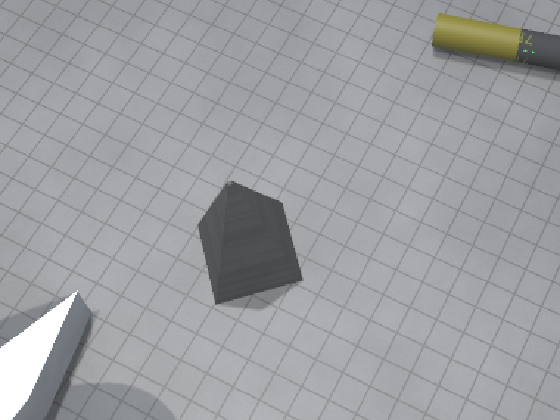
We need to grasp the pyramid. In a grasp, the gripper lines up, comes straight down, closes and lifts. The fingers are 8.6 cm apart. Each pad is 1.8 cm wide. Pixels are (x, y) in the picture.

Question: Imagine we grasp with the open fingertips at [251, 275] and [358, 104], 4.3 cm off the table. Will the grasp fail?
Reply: Yes.
